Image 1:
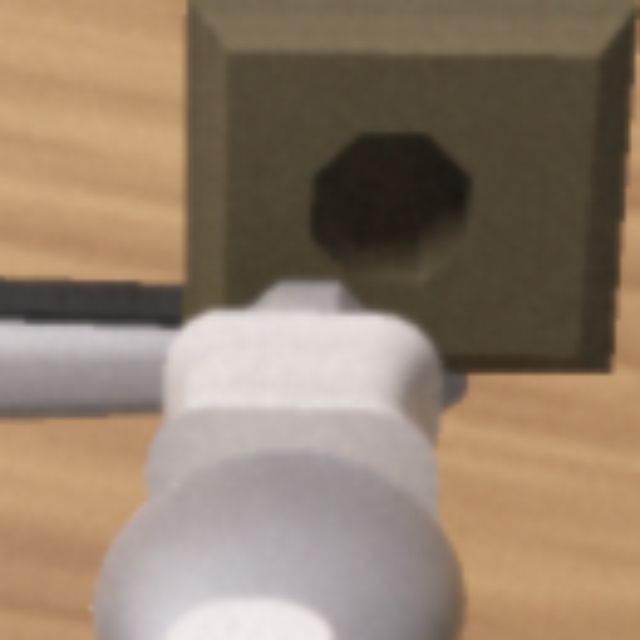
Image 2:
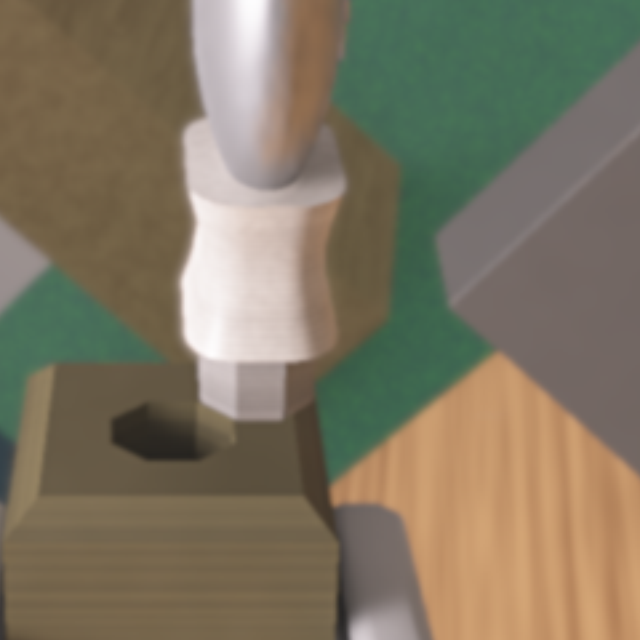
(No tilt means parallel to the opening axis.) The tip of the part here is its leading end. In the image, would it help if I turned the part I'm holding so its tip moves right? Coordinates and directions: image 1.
No
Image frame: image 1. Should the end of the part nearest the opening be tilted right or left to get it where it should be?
left
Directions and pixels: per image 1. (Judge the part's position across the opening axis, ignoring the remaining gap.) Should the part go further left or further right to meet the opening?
right
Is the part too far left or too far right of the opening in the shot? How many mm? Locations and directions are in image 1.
Left, 5.2 mm
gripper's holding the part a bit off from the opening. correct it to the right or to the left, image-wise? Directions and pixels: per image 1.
to the right
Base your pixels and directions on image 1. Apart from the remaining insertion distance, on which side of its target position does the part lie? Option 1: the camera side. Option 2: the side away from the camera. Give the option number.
2
